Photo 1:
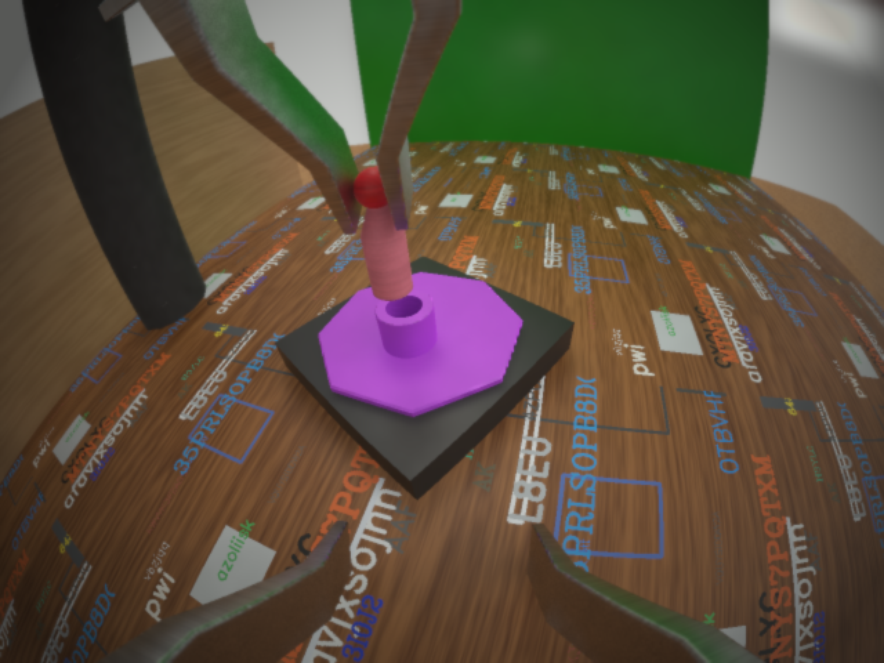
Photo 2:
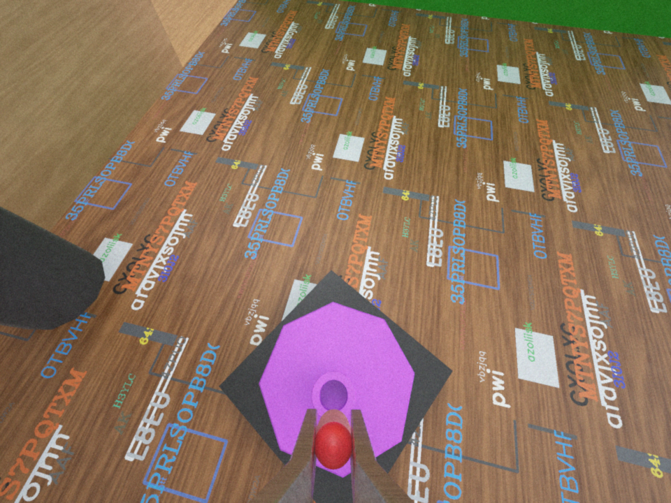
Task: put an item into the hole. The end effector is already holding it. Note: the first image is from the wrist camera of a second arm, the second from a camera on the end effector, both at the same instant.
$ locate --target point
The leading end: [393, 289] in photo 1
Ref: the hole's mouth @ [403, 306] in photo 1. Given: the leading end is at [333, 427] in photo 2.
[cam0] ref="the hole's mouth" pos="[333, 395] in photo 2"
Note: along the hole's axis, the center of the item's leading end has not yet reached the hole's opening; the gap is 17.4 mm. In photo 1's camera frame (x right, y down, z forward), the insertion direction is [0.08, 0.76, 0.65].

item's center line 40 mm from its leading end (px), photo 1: [374, 188]
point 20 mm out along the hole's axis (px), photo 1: [396, 266]
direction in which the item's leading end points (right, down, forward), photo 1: [0.08, 0.76, 0.65]
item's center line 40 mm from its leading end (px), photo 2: [333, 444]
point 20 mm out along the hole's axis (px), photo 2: [333, 397]
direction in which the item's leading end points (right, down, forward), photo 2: [0.00, 0.44, 0.90]
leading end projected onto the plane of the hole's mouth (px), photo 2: [333, 422]
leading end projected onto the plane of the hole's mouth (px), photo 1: [400, 325]
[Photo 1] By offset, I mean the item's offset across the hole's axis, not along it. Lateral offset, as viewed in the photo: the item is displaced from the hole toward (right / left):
Left
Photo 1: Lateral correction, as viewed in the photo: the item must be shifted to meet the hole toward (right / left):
Right
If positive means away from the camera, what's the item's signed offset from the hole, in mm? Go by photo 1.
-13 mm
